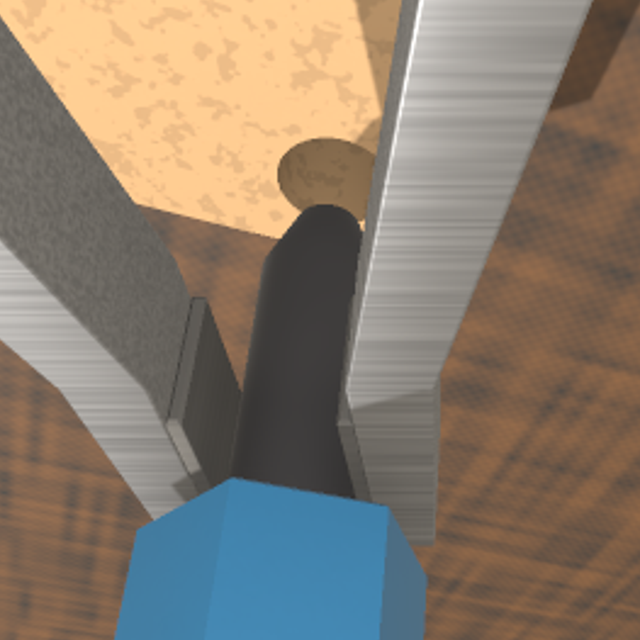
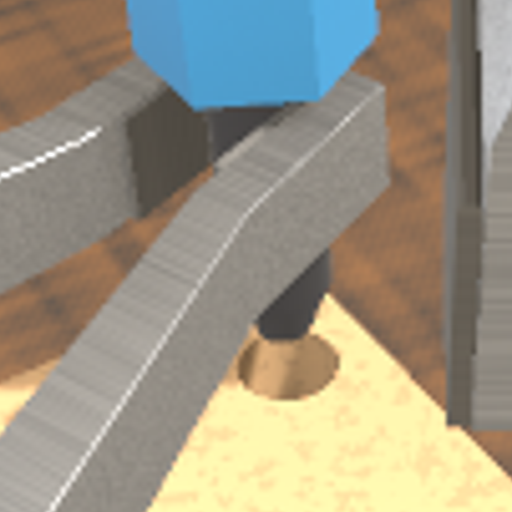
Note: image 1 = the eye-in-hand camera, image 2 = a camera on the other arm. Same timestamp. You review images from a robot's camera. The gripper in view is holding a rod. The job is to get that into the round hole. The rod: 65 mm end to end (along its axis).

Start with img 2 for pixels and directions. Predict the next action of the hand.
It's lined up and straight, so push it straight in.
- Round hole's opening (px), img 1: (334, 182)
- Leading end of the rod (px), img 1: (328, 227)
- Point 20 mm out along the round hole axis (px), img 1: (318, 309)
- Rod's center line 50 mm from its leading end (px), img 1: (280, 613)
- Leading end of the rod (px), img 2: (284, 323)
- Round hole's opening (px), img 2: (288, 365)
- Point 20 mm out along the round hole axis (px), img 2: (276, 249)
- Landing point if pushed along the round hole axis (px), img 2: (288, 364)
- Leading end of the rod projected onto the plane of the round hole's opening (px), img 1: (334, 182)
